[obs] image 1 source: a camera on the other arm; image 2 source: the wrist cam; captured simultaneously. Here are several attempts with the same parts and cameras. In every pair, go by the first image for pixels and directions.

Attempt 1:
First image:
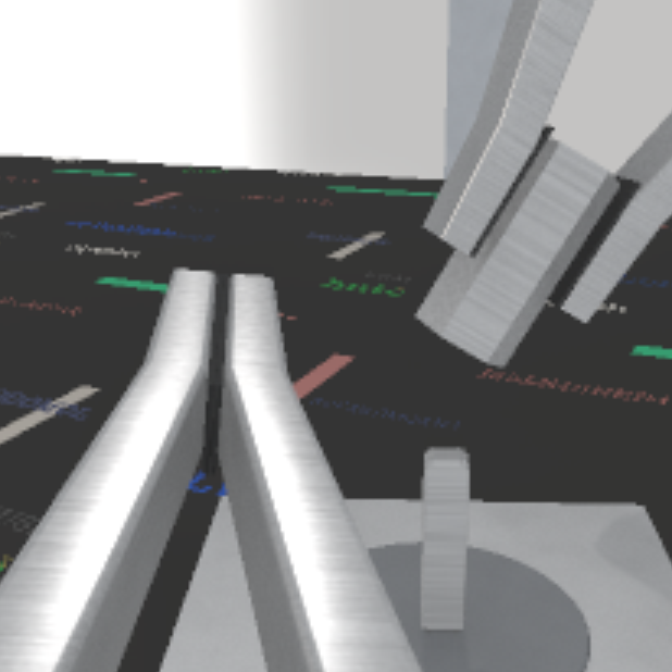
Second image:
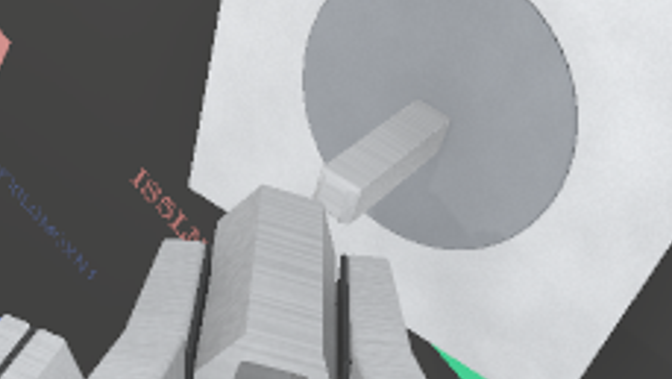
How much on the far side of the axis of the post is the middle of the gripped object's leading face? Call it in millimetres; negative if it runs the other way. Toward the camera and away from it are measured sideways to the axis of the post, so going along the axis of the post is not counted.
5.4
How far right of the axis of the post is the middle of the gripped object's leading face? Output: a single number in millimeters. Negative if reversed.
1.8
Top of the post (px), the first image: (446, 454)
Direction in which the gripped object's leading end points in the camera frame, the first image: [-0.49, 0.84, 0.23]

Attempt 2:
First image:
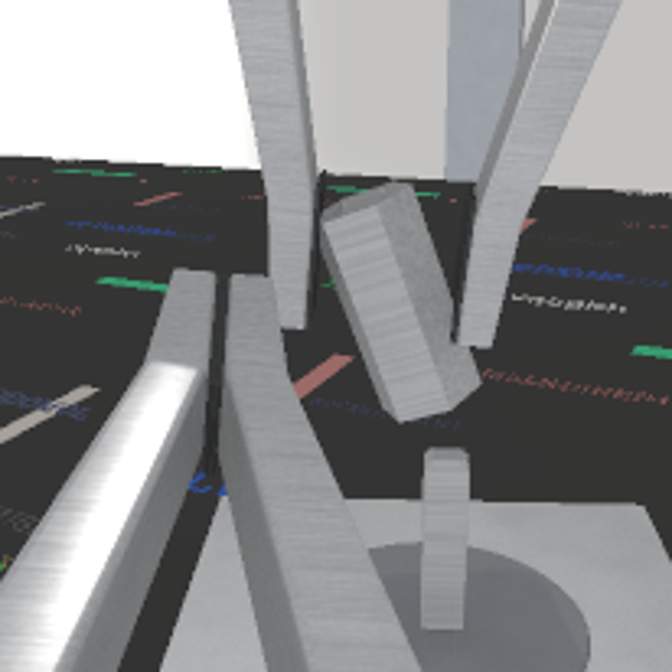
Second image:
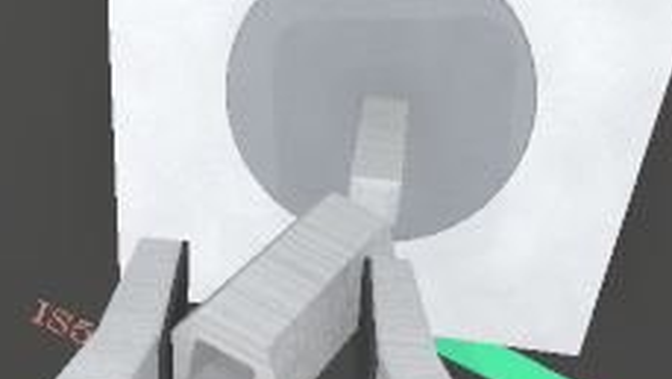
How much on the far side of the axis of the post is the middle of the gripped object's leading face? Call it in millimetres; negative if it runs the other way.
-1.8
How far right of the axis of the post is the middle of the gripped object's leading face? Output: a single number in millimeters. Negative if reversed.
-3.5
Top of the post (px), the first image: (446, 454)
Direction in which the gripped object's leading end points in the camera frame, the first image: [0.37, 0.87, 0.32]

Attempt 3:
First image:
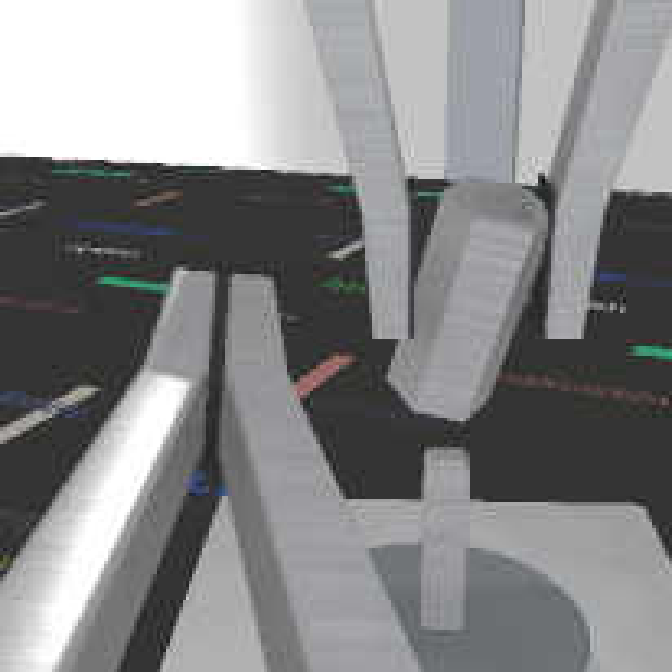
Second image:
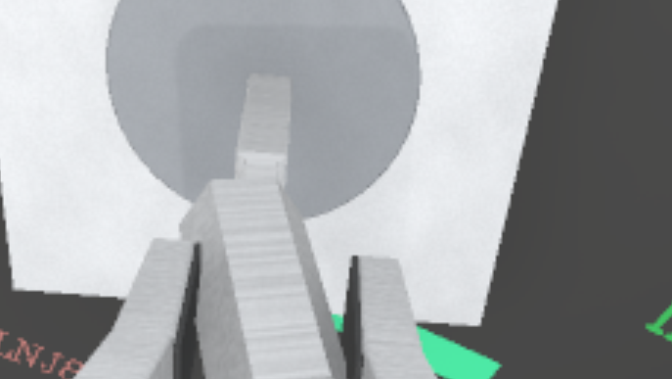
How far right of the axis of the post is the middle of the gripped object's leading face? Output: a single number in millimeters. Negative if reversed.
-2.4
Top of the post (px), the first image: (446, 454)
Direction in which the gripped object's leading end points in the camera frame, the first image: [-0.18, 0.79, 0.59]
